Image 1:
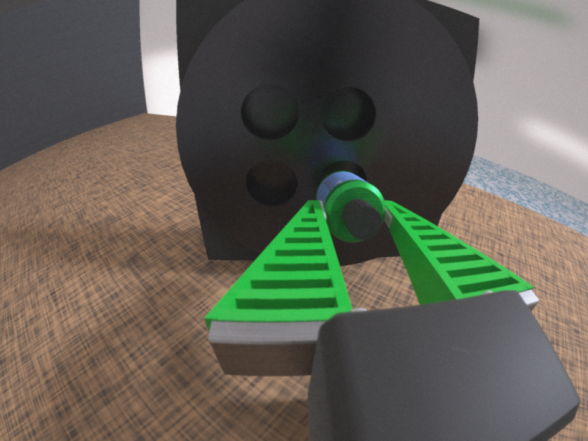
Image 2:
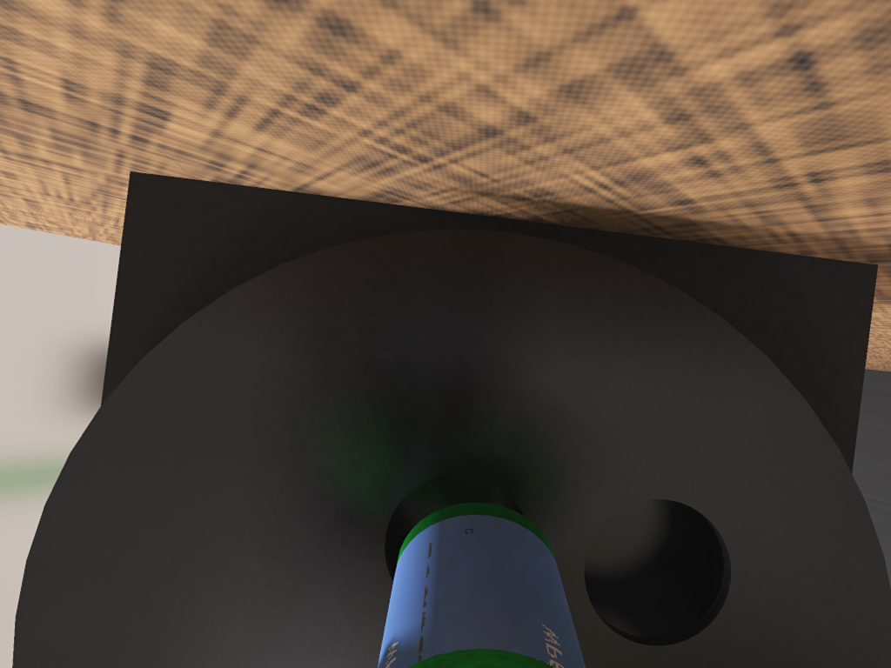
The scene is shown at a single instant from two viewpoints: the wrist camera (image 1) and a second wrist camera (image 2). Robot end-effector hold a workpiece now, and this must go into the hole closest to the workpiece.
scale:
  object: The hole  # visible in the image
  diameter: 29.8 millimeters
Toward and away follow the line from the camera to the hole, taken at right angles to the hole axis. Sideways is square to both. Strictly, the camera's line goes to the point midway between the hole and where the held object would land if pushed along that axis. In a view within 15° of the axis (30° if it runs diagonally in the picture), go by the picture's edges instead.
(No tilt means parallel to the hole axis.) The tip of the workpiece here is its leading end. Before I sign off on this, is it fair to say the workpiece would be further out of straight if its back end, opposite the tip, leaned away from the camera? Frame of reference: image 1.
No

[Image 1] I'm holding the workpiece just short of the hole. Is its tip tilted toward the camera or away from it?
Away from the camera.

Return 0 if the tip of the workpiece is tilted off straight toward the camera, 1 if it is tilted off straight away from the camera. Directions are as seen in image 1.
1

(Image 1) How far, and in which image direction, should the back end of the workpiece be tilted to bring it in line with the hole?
7° to the left

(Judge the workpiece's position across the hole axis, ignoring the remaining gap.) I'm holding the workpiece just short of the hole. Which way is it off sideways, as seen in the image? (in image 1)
Left.

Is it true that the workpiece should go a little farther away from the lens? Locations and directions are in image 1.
No

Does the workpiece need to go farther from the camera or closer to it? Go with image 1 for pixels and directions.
Closer to the camera, by 0.8 mm.

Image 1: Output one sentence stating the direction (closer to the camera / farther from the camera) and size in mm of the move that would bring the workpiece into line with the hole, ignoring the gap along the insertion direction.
Move it 0.8 mm closer to the camera.
